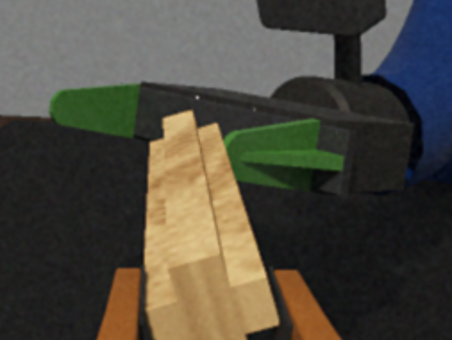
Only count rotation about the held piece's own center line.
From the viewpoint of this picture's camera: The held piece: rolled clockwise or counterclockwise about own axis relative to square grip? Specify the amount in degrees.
counterclockwise, 18 degrees
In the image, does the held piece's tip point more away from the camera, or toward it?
away
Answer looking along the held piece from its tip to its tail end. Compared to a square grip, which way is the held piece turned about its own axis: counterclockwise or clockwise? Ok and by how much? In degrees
clockwise, 18 degrees
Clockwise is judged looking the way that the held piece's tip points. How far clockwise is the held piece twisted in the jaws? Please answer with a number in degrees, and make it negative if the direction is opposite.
-18
